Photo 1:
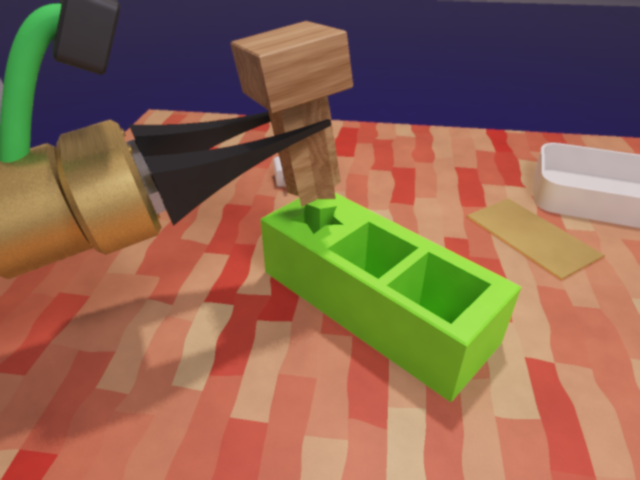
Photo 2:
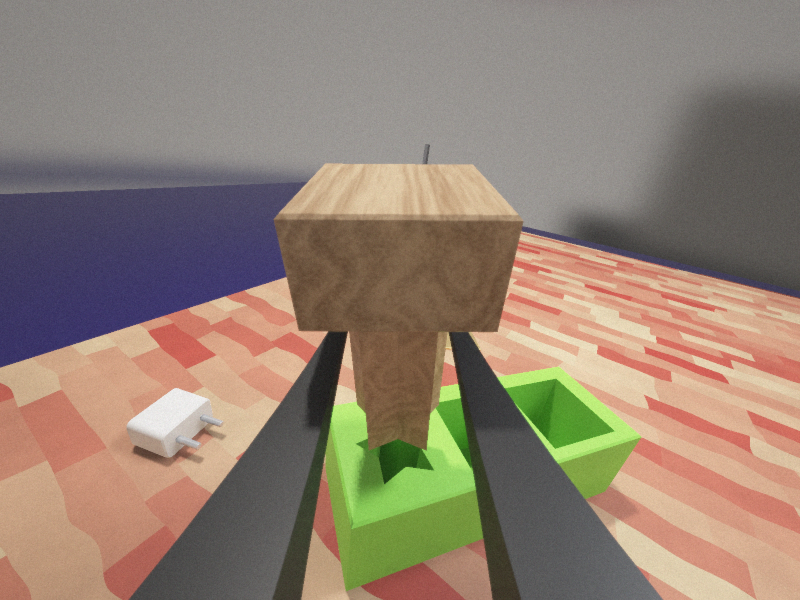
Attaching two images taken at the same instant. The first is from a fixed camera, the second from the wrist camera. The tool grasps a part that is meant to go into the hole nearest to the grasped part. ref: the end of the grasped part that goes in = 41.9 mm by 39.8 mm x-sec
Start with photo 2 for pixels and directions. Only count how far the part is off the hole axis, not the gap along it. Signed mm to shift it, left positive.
-2.3 mm
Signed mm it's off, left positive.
2.3 mm
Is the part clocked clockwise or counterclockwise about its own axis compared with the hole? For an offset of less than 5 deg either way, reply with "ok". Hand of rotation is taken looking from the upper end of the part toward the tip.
clockwise
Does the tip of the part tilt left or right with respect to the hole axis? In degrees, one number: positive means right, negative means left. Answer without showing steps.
5
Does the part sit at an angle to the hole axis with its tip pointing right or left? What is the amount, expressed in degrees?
5 deg right
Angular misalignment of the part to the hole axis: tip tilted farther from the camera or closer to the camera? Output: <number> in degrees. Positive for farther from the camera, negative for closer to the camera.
8
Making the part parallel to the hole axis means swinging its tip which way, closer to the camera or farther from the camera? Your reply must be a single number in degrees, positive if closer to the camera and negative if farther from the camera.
8
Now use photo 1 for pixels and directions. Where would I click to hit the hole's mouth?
(317, 217)
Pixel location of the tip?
(315, 192)
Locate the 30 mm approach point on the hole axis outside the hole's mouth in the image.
(317, 184)
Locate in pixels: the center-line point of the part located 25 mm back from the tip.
(309, 162)
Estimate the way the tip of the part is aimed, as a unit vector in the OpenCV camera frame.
[0.16, 0.81, 0.57]
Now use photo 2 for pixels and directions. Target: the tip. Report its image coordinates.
(397, 417)
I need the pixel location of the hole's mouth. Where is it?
(397, 445)
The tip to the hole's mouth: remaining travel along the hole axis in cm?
2.14 cm
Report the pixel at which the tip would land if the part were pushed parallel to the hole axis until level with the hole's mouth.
(393, 446)
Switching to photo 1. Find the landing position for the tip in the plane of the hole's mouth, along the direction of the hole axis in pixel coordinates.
(315, 216)
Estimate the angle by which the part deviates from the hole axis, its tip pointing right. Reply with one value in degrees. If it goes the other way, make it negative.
9
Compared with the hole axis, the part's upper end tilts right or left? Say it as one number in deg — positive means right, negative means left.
-9
